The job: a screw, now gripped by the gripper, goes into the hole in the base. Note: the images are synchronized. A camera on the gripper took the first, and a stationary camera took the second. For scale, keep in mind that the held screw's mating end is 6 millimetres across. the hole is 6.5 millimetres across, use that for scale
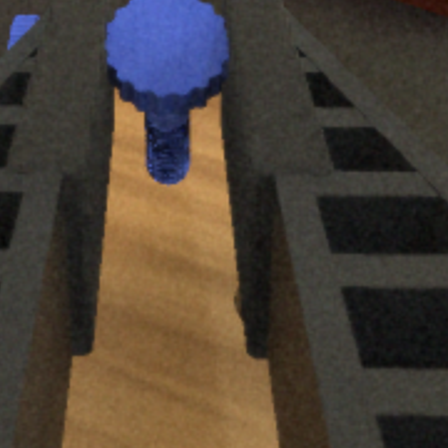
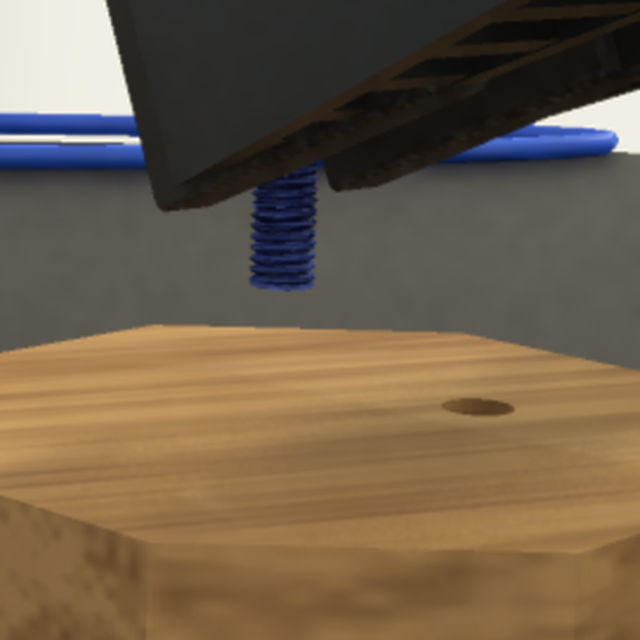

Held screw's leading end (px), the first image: [167, 164]
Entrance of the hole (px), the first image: [259, 302]
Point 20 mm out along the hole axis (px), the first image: [271, 232]
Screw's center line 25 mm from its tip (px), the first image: [166, 54]
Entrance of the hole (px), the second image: [477, 407]
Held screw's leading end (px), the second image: [281, 284]
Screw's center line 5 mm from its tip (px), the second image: [283, 229]
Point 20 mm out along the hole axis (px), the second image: [489, 182]
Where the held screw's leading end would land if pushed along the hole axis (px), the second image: [277, 395]
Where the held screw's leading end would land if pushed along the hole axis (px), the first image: [168, 200]
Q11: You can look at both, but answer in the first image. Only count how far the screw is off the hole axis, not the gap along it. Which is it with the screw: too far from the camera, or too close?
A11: Too far from the camera, 11.8 mm.
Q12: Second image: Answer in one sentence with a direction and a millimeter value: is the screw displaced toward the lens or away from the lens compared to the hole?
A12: It is displaced 0.8 mm away from the lens.
